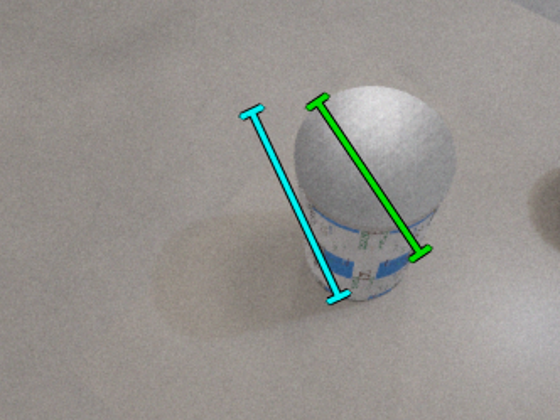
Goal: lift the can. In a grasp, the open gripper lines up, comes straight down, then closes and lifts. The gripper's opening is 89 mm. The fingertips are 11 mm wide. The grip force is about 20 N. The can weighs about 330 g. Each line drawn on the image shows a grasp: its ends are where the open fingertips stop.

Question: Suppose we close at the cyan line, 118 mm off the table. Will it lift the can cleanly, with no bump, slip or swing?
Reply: No.
